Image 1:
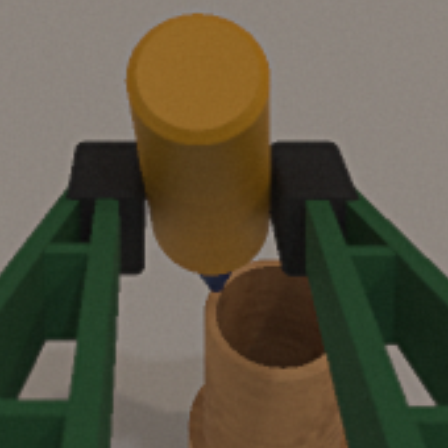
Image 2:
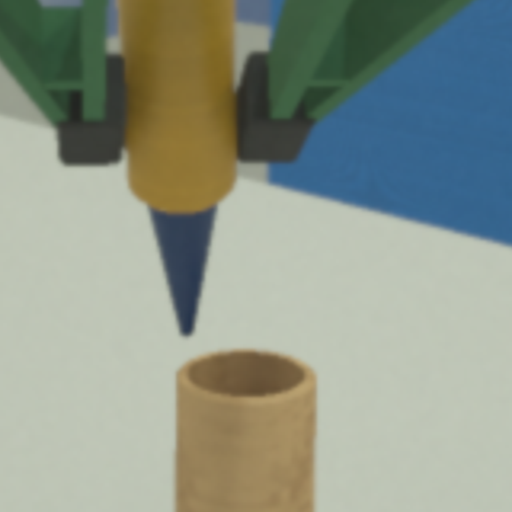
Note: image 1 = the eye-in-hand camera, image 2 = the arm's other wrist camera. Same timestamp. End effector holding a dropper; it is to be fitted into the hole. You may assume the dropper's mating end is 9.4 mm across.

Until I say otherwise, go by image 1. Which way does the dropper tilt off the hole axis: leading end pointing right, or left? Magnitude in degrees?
Right, 1°
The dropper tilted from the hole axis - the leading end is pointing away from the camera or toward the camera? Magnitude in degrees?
Away, 21°
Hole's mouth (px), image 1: (277, 315)
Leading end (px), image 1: (216, 285)
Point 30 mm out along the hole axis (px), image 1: (285, 146)
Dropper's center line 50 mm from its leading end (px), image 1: (201, 118)
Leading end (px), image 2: (186, 332)
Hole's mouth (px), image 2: (246, 373)
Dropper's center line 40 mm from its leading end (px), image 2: (178, 61)
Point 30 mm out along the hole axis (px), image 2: (248, 145)
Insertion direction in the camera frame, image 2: [-0.01, 0.98, 0.20]
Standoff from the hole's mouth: 5.9 mm
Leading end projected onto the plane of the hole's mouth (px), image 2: (186, 375)
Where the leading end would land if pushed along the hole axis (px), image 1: (215, 315)
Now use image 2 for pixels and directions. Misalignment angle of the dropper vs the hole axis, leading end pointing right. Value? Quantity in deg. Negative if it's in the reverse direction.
1
